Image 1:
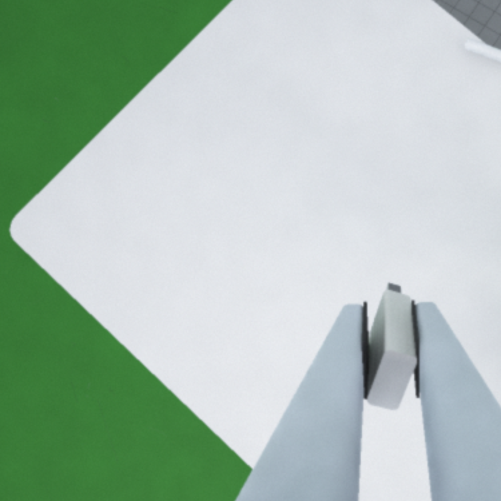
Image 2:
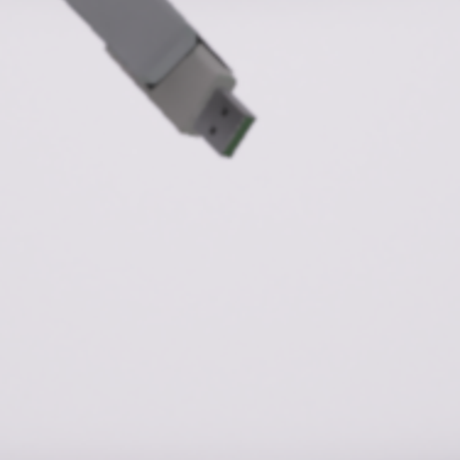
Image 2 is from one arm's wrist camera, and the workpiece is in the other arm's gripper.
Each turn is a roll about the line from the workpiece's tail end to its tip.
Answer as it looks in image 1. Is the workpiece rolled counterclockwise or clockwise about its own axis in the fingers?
Clockwise

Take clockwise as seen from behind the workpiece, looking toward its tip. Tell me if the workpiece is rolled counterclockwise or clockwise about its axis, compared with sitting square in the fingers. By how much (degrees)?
Clockwise, 19°

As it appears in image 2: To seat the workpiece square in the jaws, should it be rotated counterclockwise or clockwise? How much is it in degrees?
Clockwise, 19°
